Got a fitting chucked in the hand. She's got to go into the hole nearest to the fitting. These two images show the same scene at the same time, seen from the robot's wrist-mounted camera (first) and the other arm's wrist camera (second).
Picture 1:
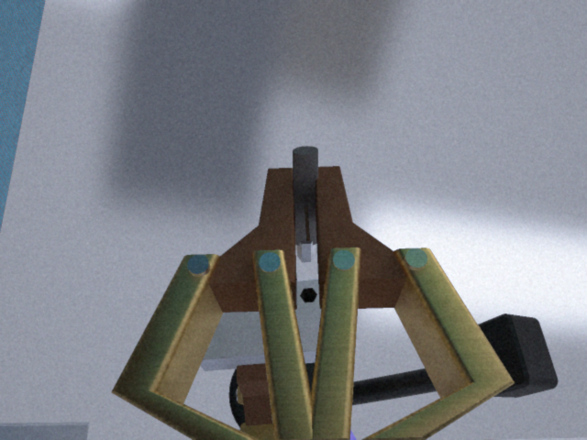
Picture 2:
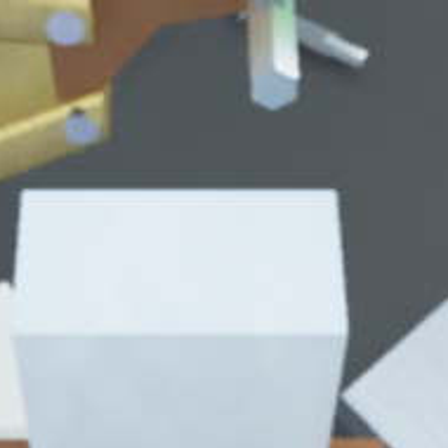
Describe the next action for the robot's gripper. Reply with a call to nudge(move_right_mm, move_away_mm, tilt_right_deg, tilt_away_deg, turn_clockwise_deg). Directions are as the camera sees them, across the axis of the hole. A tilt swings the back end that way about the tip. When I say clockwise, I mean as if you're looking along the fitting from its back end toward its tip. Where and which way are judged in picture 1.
nudge(0.5, -2.9, -1, 0, -1)
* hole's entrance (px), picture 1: [308, 295]
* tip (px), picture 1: [305, 255]
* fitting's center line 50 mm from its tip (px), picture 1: [305, 159]
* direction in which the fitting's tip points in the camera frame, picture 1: [0.02, 0.50, 0.87]
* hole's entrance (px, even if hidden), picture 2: [253, 280]
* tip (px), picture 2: [274, 89]
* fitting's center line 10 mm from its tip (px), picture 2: [270, 24]
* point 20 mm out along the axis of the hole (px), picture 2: [247, 129]
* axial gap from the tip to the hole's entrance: 26.4 mm
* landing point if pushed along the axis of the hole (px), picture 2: [284, 283]
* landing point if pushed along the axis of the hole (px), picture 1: [306, 287]
